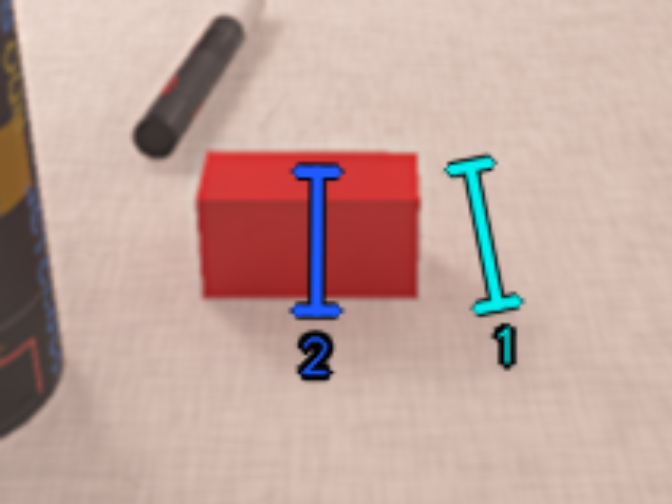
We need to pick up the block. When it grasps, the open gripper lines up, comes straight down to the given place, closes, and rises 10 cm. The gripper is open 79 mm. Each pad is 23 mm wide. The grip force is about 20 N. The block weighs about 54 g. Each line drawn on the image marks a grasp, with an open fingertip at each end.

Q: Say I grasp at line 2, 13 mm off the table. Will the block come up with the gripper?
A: Yes
